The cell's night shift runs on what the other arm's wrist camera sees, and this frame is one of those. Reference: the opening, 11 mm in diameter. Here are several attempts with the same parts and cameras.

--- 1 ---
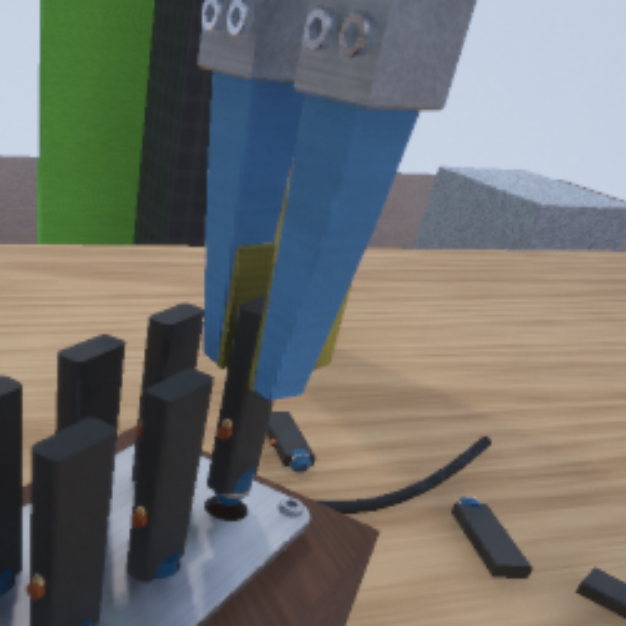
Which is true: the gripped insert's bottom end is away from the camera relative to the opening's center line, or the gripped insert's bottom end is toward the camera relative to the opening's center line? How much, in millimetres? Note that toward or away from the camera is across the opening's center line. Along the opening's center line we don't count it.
0.0 mm

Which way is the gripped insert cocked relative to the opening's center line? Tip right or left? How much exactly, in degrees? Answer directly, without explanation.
0.0 degrees

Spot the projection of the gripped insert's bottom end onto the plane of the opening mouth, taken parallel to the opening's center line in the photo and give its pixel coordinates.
(226,508)

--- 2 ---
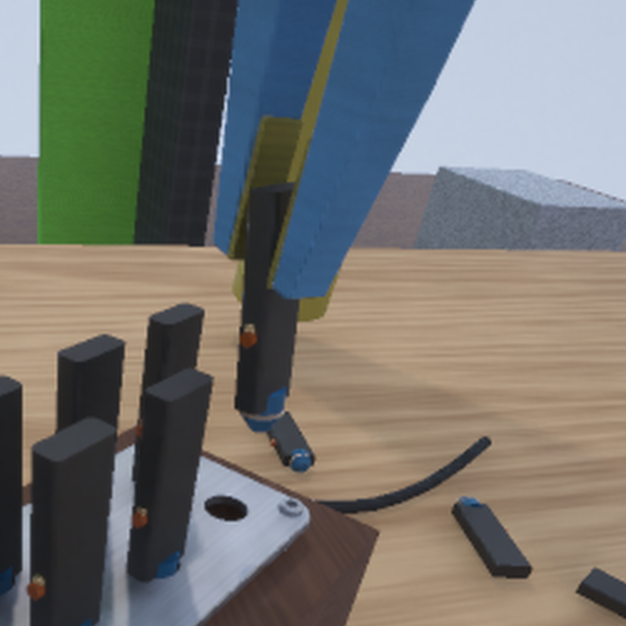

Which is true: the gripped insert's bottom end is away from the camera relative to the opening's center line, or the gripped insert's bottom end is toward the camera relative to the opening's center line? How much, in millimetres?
toward, 2.8 mm

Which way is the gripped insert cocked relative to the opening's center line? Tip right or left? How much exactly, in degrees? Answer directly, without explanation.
right, 6.5 degrees

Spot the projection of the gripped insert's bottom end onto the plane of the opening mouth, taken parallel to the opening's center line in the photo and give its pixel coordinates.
(240,517)

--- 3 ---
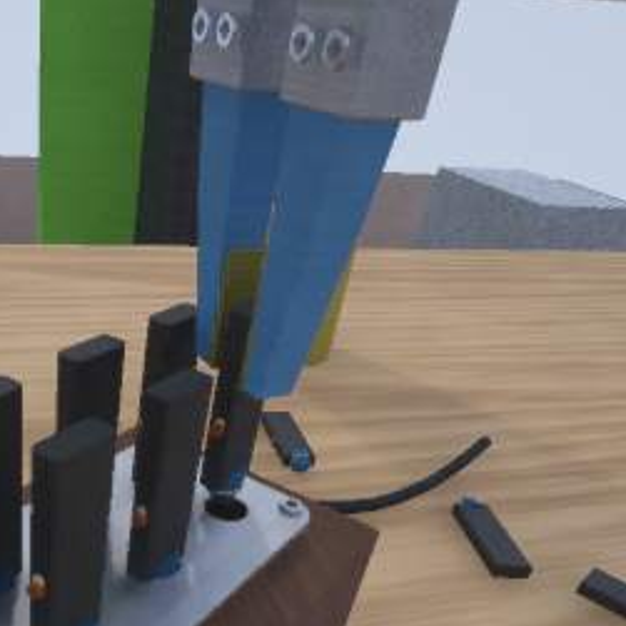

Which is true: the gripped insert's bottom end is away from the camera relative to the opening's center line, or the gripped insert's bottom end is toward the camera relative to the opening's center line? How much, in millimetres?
away, 3.9 mm

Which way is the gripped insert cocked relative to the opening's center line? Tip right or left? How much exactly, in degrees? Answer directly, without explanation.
0.0 degrees

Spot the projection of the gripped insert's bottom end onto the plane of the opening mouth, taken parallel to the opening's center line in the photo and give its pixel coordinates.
(220,497)
